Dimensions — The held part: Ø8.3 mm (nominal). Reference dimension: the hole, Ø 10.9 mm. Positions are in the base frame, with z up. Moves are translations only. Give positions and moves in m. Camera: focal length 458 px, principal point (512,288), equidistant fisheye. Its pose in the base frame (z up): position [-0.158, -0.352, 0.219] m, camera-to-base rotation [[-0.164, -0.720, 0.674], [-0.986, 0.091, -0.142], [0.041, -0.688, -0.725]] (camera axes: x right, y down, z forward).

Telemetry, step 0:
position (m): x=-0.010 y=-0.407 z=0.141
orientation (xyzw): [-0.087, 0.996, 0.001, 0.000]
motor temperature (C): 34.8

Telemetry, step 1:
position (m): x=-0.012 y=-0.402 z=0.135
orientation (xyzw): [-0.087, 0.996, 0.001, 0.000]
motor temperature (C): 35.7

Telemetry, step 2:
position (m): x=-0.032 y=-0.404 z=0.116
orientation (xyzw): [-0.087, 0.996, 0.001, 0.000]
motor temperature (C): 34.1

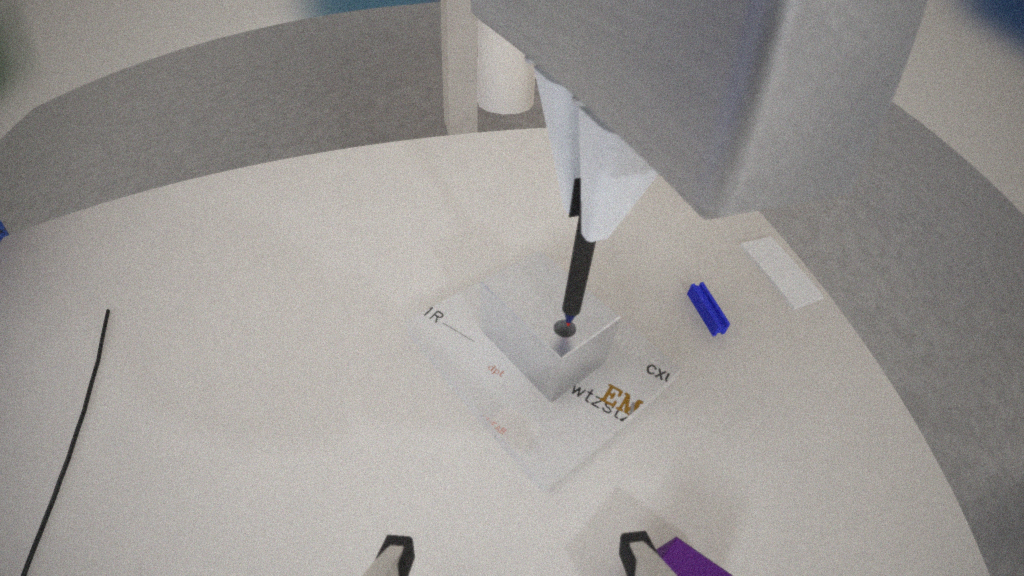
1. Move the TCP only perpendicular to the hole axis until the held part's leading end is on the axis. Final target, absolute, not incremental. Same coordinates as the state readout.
x=-0.032 y=-0.403 z=0.116
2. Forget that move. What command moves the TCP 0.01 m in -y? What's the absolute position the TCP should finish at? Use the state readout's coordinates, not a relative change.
x=-0.032 y=-0.414 z=0.116
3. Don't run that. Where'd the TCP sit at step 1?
x=-0.012 y=-0.402 z=0.135
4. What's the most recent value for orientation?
[-0.087, 0.996, 0.001, 0.000]
